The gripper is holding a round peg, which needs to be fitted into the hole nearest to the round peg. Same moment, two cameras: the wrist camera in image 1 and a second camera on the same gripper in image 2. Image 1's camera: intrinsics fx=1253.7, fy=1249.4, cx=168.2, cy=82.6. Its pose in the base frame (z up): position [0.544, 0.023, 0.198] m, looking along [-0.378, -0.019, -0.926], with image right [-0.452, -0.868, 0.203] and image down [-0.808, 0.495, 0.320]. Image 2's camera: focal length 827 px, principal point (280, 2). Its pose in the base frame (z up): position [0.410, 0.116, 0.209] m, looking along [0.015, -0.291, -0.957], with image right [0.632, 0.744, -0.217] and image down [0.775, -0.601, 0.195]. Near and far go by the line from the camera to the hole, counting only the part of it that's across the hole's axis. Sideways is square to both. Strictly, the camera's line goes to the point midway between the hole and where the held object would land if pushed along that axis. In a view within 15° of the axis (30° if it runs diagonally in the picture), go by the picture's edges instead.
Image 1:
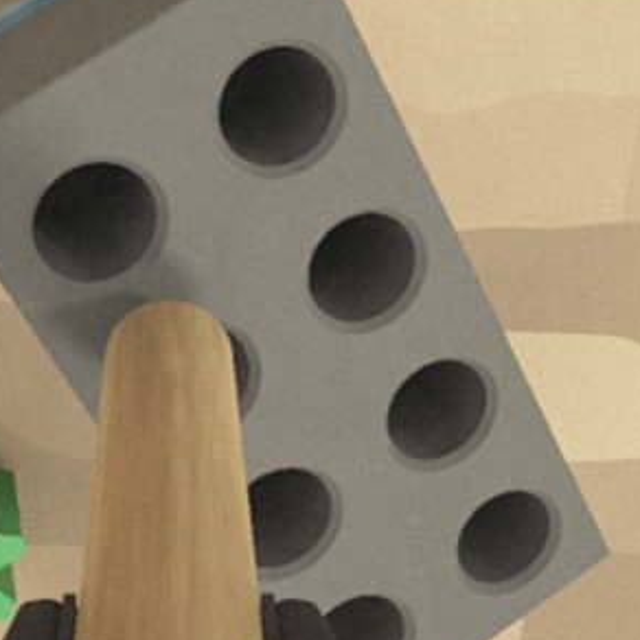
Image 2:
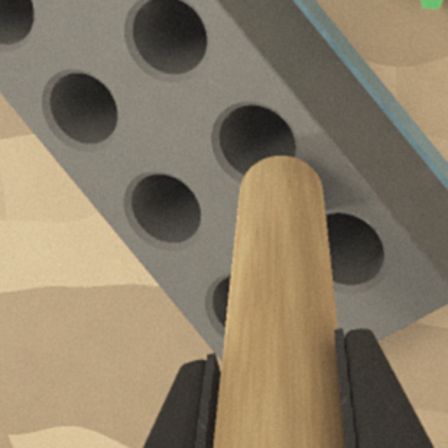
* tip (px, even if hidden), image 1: (168, 355)
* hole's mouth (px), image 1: (196, 384)
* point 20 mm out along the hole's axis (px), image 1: (242, 455)
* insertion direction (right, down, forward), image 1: [-0.30, -0.26, 0.92]
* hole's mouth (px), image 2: (255, 145)
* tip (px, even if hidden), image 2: (281, 191)
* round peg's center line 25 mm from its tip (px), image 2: (281, 253)
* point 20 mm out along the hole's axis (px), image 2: (222, 187)
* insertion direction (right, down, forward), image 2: [0.30, -0.26, 0.92]
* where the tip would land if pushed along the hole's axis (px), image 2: (289, 179)
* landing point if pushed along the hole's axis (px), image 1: (156, 337)
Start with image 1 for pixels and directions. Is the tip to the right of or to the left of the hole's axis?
left
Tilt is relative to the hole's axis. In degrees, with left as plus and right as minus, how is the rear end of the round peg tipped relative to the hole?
+14°
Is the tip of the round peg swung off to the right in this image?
Yes.
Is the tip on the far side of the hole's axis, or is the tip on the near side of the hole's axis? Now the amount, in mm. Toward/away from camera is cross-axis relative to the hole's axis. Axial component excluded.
10.7 mm to the near side
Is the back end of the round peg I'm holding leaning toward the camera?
Yes.
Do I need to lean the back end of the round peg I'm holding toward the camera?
No.
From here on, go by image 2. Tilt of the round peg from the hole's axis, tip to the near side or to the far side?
far side
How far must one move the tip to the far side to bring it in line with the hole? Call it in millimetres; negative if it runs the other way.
-2.0
